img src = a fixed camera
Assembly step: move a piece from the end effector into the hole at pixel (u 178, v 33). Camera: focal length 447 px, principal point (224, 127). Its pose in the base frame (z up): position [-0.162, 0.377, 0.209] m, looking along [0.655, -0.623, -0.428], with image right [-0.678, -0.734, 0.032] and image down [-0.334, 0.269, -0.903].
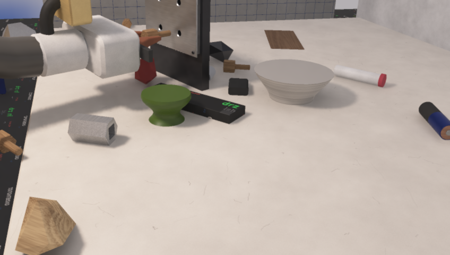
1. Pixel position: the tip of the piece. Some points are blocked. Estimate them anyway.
(169, 32)

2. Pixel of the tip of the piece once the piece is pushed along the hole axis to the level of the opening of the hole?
(172, 32)

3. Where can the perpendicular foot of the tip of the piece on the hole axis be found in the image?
(176, 33)

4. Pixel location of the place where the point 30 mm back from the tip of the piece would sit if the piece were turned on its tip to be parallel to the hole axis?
(150, 36)

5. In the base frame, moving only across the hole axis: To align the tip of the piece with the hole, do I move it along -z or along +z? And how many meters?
+z, 0.0016 m

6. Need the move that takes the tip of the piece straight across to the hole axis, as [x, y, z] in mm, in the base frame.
[-13.6, 0.0, 1.6]

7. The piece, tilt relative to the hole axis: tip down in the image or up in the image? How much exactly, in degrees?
0°

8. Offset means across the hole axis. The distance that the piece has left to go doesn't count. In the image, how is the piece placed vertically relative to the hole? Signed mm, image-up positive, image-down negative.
+2.4 mm

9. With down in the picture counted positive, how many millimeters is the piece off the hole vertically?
-2.4 mm

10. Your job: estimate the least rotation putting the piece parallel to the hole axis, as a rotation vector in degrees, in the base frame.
[1, 0, 1]

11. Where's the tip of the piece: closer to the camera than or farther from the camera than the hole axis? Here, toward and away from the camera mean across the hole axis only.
Farther
